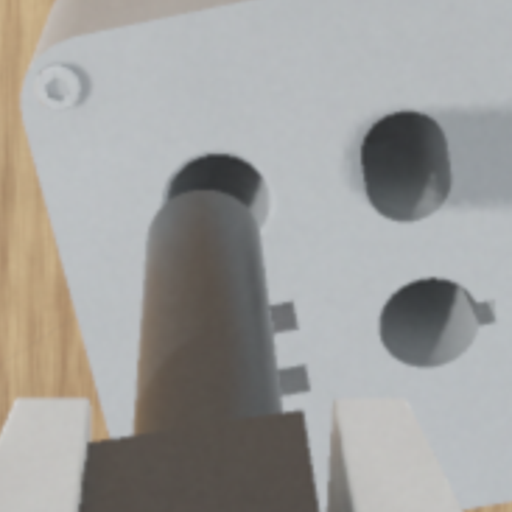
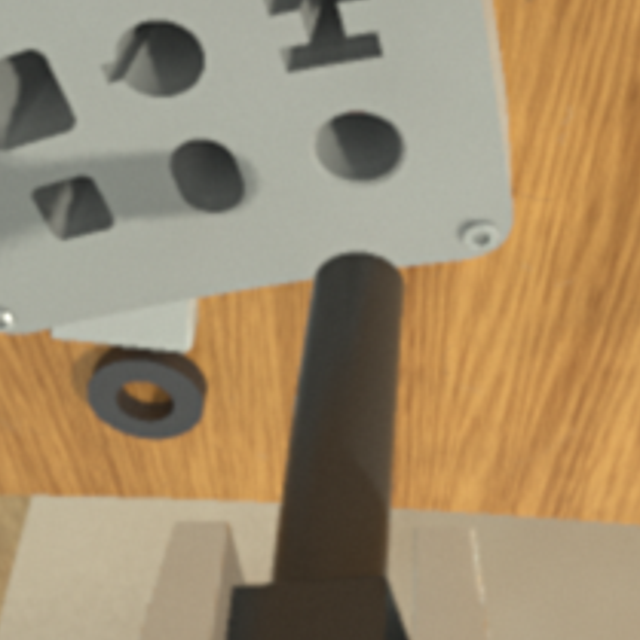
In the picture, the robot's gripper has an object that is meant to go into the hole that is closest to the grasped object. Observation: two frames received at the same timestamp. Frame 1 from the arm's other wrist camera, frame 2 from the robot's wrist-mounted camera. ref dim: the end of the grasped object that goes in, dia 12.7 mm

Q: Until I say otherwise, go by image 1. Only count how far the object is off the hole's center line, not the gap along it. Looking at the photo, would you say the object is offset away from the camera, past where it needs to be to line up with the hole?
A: No

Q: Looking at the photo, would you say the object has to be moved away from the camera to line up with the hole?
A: Yes

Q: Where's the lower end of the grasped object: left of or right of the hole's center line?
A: Left
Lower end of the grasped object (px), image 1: (203, 244)
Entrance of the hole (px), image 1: (218, 204)
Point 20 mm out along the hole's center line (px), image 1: (222, 267)
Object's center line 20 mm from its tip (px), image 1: (206, 325)
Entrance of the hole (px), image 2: (357, 149)
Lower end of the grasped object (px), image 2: (359, 286)
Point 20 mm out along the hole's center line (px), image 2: (345, 227)
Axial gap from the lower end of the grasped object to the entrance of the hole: 26.2 mm
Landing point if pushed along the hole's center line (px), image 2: (372, 179)
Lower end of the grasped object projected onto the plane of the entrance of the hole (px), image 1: (201, 163)

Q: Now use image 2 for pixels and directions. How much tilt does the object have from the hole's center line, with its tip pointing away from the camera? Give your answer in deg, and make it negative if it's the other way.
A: 0

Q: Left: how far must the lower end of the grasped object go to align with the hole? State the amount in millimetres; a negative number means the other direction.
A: 2.9
